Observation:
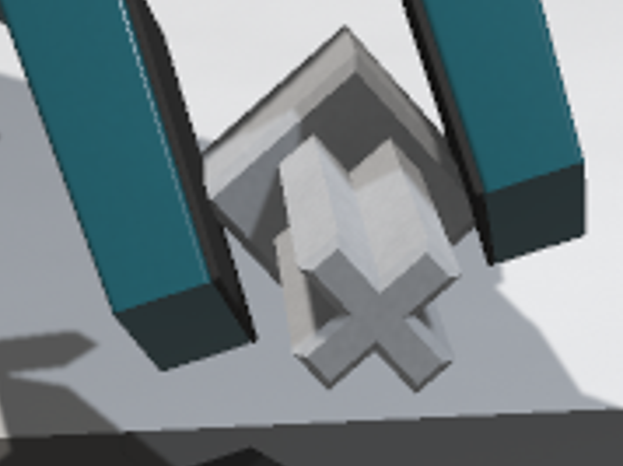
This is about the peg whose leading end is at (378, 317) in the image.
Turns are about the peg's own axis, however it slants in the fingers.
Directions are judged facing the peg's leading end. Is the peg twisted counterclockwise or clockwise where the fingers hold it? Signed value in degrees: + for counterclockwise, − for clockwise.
24
